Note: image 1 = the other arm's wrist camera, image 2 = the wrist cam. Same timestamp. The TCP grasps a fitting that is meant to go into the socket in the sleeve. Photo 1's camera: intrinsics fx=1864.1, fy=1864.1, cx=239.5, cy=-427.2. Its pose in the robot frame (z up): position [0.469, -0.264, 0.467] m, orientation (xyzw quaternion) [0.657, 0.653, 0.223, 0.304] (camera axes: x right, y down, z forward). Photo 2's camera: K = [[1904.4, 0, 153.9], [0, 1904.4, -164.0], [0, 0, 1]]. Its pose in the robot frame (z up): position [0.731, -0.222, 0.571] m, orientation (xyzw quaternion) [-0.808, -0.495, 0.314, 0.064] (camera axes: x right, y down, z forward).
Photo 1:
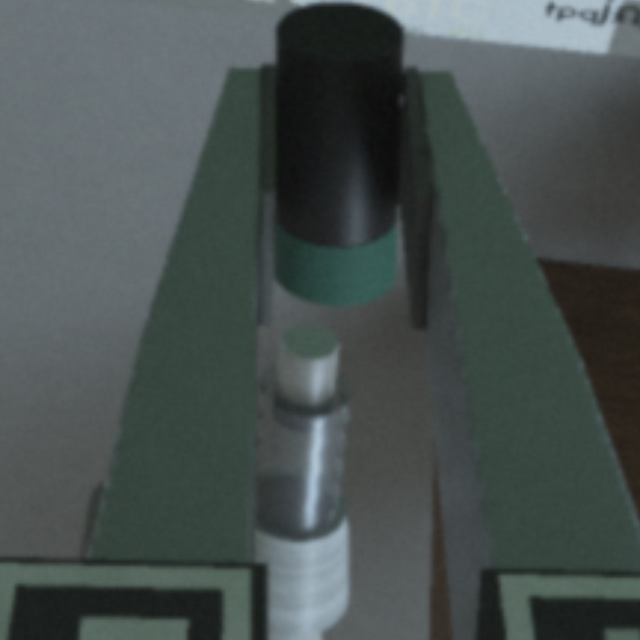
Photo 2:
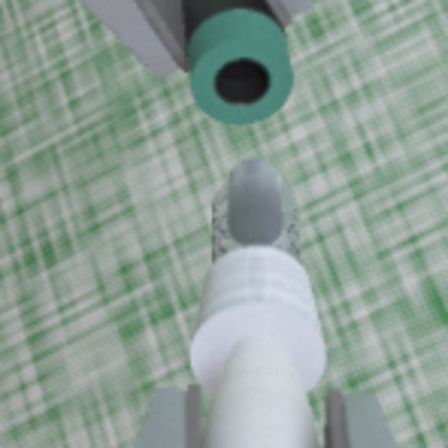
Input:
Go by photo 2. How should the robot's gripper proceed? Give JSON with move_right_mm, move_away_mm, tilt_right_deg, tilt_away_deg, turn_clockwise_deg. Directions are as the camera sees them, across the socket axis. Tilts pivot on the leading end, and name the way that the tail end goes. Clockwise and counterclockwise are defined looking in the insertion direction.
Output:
{"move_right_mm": 0.3, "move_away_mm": -5.0, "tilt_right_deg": 5, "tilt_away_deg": 0, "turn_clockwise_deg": 0}
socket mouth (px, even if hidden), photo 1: (333, 268)
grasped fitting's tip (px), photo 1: (309, 341)
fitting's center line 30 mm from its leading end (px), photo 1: (281, 611)
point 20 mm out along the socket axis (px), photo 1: (328, 455)
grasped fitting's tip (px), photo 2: (254, 179)
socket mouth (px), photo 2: (242, 82)
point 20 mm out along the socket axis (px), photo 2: (259, 193)
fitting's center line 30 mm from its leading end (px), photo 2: (258, 376)
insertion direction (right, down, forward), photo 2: [-0.05, -0.45, 0.89]
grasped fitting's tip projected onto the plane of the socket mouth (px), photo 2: (245, 119)
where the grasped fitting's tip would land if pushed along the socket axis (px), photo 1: (311, 238)
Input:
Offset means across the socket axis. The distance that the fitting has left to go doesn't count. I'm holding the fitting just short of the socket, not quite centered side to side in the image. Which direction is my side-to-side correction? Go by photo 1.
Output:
Rightward.
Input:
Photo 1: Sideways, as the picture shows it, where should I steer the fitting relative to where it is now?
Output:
Further right
